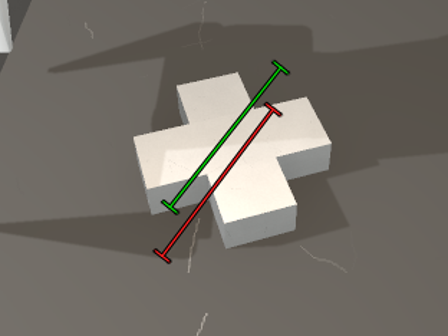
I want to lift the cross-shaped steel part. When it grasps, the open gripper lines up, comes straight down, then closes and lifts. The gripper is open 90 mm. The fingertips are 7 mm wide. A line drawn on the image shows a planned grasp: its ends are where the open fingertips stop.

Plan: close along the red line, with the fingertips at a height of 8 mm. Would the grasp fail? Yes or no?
No
